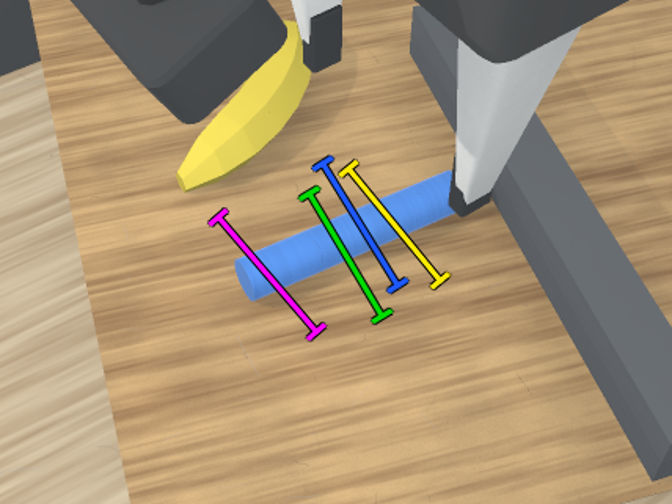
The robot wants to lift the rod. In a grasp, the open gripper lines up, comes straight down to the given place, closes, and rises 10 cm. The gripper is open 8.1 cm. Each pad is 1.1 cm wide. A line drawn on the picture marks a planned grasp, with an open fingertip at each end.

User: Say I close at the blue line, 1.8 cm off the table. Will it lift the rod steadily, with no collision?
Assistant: No
